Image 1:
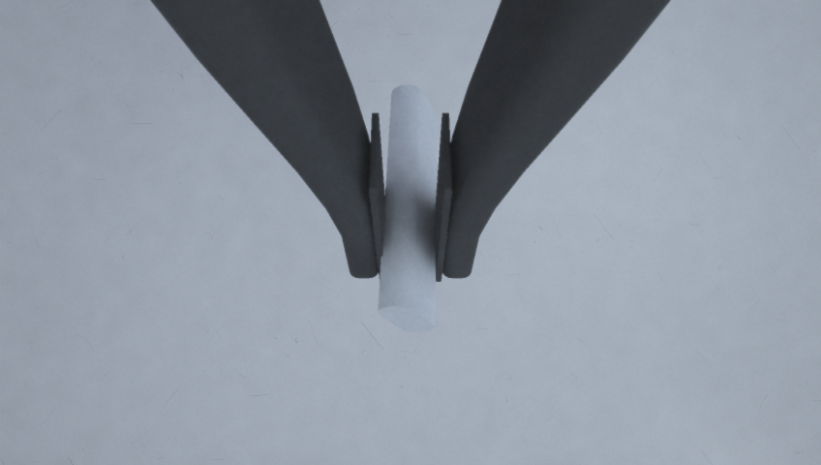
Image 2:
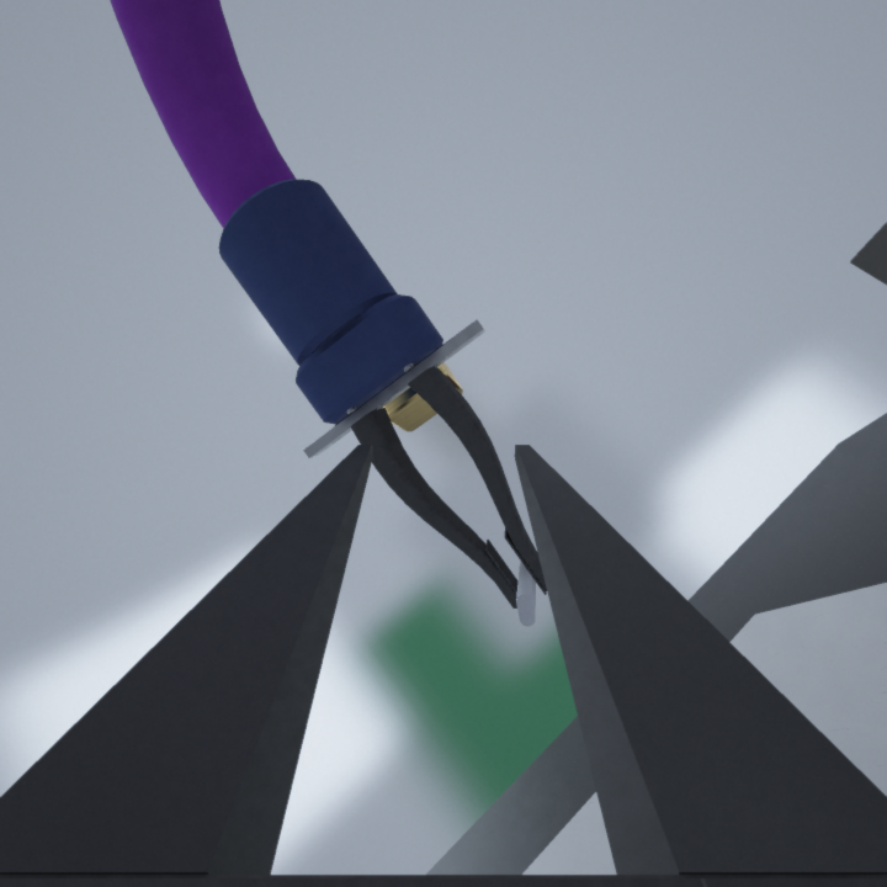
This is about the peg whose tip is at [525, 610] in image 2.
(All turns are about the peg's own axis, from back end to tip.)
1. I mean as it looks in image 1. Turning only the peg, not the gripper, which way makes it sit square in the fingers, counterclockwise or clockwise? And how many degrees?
24° clockwise

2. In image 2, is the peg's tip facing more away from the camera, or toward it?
Toward

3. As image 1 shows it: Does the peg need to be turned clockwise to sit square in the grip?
Yes
